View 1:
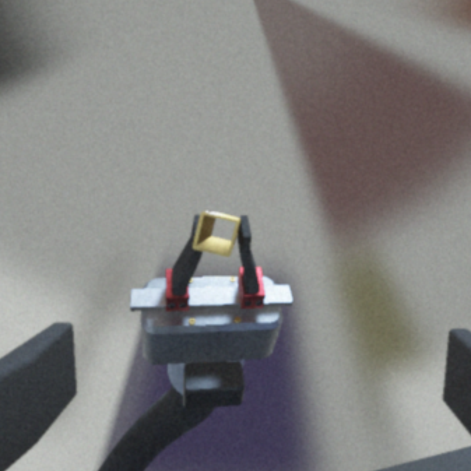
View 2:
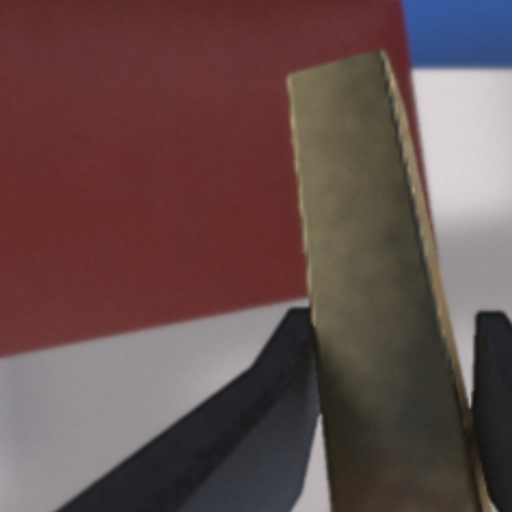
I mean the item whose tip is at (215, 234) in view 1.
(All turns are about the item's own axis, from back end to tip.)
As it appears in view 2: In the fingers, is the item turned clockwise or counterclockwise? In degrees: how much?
counterclockwise, 13 degrees

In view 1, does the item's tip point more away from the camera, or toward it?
toward

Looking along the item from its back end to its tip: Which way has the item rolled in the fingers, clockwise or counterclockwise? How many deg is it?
counterclockwise, 13 degrees

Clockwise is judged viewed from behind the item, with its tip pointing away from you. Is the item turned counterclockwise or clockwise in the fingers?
counterclockwise

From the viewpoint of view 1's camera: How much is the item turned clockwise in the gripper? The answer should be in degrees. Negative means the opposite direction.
13
